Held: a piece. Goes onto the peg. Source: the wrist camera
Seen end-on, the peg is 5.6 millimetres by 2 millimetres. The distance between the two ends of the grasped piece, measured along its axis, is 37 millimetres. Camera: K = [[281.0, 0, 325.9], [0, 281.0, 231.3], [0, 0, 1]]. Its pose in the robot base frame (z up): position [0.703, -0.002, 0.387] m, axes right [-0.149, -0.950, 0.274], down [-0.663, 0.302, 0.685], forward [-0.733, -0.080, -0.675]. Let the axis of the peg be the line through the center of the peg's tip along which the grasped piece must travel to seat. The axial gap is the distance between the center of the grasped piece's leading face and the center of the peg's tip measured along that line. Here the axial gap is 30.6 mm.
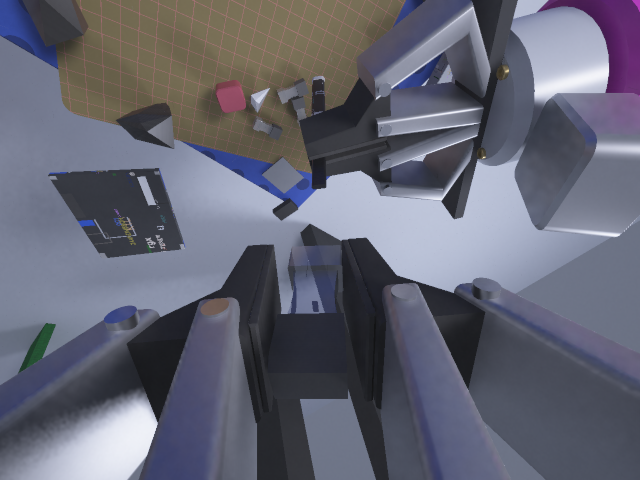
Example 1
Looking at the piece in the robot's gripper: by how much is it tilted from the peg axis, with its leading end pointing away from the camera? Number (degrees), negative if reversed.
9

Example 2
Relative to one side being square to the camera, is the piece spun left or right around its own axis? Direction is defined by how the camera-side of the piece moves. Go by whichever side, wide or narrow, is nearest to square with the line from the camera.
Left

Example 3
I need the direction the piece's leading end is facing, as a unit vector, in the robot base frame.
[-0.17, -0.27, -0.95]

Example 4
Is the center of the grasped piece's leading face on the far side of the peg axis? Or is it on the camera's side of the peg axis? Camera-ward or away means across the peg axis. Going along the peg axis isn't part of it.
Far side

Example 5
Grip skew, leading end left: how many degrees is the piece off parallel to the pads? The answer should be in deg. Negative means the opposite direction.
-7

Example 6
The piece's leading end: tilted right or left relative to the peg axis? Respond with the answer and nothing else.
Right

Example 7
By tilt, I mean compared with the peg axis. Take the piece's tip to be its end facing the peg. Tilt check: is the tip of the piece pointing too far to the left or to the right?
right

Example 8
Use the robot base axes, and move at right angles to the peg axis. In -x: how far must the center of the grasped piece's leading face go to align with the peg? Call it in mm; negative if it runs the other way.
-4

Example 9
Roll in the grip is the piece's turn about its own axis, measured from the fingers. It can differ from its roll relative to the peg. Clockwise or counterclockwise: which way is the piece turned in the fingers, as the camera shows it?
counterclockwise

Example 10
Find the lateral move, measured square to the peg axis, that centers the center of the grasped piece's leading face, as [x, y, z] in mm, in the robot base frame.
[3.6, -1.1, 0.3]

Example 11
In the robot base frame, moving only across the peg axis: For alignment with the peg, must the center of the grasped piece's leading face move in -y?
Yes
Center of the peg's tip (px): (319, 186)
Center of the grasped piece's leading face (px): (317, 259)
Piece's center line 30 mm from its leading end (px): (311, 352)
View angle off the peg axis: 39 degrees
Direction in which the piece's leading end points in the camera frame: [0.03, -0.62, 0.79]
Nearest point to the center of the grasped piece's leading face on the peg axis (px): (319, 251)
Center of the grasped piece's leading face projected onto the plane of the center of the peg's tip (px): (317, 194)
